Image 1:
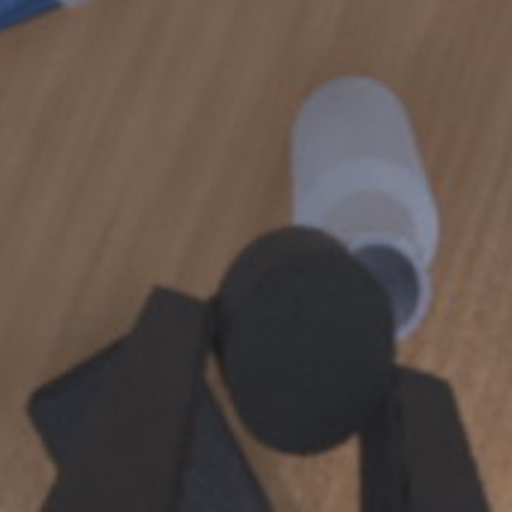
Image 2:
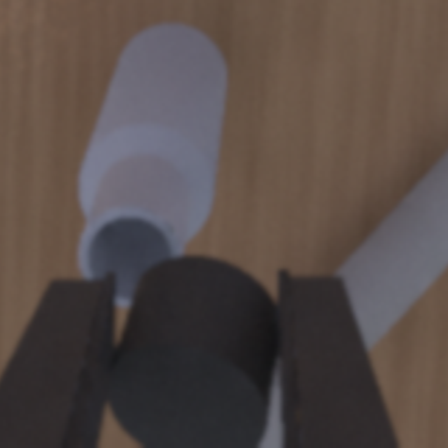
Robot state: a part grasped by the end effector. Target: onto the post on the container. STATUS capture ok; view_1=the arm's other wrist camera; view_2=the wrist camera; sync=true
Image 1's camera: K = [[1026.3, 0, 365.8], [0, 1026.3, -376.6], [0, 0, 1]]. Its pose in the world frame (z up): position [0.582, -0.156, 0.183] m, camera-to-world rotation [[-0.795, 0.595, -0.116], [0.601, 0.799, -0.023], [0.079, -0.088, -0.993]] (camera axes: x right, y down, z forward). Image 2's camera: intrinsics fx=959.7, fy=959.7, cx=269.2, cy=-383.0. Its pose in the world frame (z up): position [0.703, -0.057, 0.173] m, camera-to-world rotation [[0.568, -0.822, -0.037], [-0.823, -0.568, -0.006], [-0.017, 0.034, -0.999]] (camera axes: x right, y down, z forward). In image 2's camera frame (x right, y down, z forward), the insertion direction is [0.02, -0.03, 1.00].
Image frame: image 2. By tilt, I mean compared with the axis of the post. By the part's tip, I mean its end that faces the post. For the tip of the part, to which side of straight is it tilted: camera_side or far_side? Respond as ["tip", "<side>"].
["tip", "camera_side"]
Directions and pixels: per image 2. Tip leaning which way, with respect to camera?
Toward the camera.
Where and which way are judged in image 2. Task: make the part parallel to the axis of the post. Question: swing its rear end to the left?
No
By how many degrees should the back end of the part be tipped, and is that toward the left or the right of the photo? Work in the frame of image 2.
5°, toward the right.
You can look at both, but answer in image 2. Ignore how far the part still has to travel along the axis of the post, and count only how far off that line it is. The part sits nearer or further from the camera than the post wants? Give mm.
Nearer, 2.4 mm.
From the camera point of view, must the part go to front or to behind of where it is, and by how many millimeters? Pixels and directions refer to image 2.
To behind, 2.4 mm
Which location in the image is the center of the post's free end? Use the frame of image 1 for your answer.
[375, 291]
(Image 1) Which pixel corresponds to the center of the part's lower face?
[290, 315]
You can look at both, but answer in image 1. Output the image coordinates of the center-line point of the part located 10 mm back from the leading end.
[310, 347]
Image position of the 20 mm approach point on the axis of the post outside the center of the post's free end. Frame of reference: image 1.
[391, 395]
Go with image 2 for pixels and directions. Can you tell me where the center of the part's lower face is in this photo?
[207, 312]
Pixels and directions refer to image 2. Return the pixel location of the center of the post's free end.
[130, 258]
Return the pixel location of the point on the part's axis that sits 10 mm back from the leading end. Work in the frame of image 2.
[188, 397]
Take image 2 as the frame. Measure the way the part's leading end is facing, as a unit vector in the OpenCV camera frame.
[0.15, -0.28, 0.95]
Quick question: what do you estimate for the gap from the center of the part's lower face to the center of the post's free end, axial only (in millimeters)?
10.0 mm
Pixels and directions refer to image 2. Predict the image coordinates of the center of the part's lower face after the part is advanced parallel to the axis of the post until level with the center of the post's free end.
[213, 255]
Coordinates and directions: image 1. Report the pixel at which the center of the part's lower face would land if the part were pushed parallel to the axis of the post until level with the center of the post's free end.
[290, 269]
